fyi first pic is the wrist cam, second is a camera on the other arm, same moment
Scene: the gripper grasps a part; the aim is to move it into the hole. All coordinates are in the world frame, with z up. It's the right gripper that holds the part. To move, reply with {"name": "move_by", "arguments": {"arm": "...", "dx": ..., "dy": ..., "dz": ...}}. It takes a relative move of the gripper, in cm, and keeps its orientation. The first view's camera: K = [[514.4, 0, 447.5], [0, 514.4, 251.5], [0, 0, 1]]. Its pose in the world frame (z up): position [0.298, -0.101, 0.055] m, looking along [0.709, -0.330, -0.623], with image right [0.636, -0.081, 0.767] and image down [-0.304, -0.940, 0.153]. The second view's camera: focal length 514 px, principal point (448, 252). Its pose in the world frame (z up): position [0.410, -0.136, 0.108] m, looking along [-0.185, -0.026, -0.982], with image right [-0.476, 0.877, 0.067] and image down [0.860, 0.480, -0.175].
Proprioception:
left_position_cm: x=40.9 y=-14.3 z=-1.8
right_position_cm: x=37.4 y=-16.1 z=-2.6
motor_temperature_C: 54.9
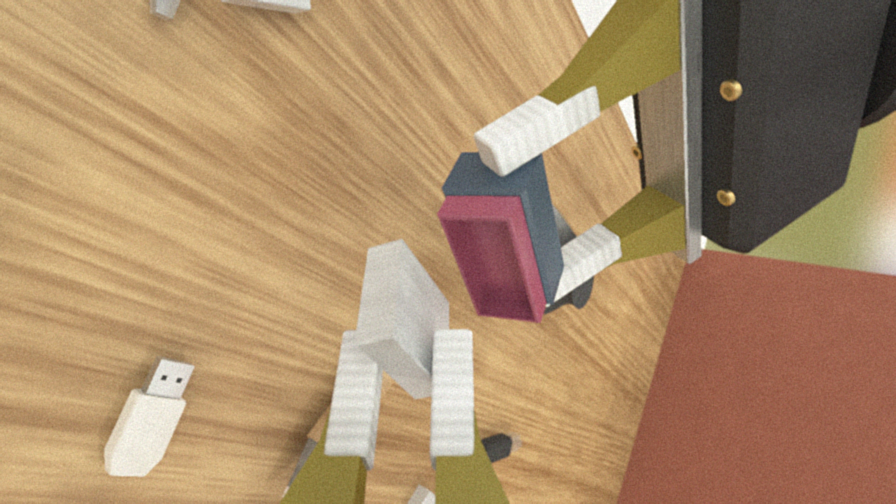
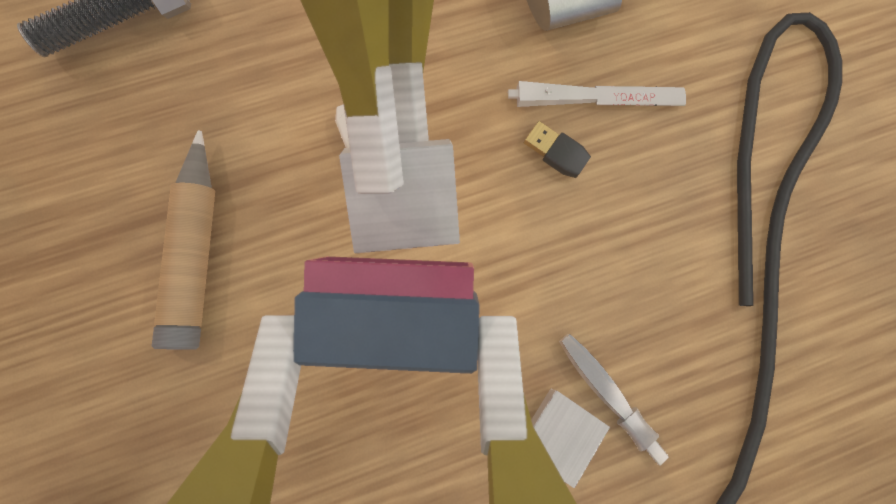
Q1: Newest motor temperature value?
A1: 54.9 C
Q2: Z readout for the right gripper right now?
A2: -2.6 cm
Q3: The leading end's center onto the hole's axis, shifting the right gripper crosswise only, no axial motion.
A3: {"name": "move_by", "arguments": {"arm": "right", "dx": 0.5, "dy": 0.0, "dz": 2.1}}
